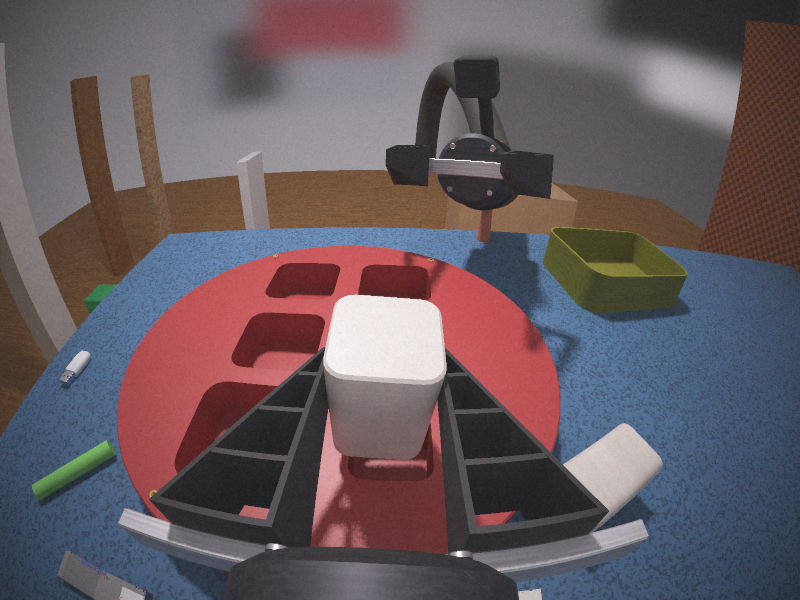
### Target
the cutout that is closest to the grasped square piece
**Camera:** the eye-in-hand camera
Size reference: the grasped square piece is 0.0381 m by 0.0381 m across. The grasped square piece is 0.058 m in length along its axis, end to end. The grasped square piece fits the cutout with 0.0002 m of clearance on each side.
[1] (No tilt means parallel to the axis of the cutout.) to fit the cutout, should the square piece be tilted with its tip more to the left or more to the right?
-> right
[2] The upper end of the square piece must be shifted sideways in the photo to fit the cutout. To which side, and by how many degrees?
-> Left, 3°
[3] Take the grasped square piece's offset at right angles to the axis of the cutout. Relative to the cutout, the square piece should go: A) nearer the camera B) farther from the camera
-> A
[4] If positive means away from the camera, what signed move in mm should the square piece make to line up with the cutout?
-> -5.0 mm
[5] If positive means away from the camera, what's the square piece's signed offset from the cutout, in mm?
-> +5.0 mm
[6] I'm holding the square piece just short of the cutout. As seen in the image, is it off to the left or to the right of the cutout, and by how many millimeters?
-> To the left, 5.9 mm
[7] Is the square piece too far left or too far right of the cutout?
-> left
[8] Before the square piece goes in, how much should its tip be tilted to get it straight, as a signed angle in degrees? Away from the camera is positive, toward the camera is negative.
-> -7°
